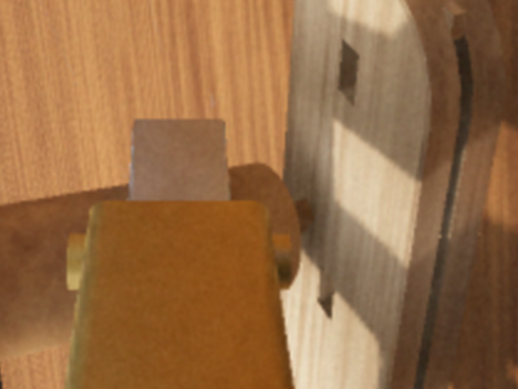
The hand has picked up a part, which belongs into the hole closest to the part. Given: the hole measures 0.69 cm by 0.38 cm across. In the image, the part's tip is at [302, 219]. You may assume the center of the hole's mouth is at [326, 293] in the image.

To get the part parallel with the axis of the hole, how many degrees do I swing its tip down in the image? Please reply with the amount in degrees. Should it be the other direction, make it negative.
-3

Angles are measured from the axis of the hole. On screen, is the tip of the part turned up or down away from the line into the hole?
down

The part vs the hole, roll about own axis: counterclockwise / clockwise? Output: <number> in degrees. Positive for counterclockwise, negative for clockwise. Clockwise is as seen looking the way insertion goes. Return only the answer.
-26

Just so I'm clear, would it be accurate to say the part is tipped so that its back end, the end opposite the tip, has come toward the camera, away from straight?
Yes

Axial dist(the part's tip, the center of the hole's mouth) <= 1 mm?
Yes

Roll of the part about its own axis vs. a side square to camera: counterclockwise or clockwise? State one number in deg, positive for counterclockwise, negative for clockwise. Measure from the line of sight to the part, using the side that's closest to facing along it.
20
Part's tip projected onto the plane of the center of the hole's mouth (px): [306, 217]
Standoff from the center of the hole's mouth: 0.6 mm
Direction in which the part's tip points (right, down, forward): [0.90, -0.10, 0.42]
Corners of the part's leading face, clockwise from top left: [307, 198], [316, 219], [297, 239], [289, 219]

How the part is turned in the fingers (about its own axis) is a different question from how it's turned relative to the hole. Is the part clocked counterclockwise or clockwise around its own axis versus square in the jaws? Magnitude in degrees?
Clockwise, 26°
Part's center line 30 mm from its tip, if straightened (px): [82, 279]
